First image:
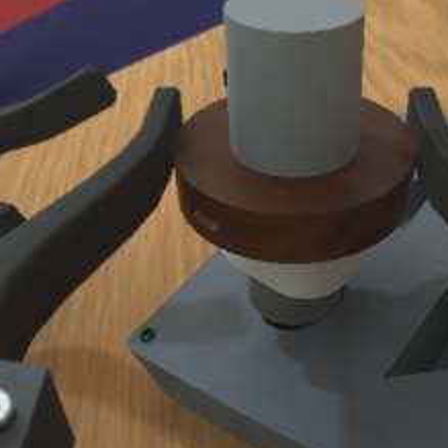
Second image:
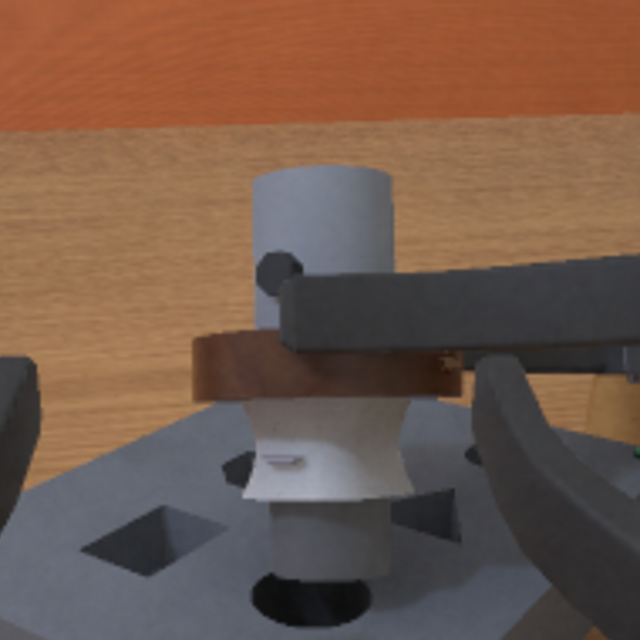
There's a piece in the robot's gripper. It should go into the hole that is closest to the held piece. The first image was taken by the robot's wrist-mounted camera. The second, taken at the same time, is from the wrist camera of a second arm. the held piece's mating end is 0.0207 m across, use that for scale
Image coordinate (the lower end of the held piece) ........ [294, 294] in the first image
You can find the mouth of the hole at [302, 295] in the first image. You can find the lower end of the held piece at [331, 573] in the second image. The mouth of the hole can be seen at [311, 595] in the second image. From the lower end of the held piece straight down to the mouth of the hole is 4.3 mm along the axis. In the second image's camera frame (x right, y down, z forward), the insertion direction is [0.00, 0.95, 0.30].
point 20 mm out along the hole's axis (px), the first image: [268, 234]
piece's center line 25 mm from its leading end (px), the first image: [294, 205]
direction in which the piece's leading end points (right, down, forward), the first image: [0.00, 0.90, 0.44]
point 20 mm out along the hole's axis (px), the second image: [312, 489]
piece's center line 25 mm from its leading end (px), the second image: [328, 426]
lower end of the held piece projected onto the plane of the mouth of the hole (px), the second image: [331, 595]
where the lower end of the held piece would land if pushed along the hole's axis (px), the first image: [301, 306]

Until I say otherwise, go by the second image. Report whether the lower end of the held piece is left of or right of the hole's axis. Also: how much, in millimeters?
3 mm right

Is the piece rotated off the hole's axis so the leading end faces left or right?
right

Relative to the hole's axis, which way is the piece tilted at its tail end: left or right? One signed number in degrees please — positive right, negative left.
-2

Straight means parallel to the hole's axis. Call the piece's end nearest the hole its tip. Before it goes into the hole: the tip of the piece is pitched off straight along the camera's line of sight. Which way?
Toward the lens

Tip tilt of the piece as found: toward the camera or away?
As found, the tip is tilted 22° toward the camera.

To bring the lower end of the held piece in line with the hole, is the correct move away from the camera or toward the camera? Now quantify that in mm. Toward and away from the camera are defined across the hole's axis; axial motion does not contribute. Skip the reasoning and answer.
0 mm

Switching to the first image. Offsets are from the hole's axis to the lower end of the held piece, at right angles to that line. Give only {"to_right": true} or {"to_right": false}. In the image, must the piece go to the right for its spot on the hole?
{"to_right": true}
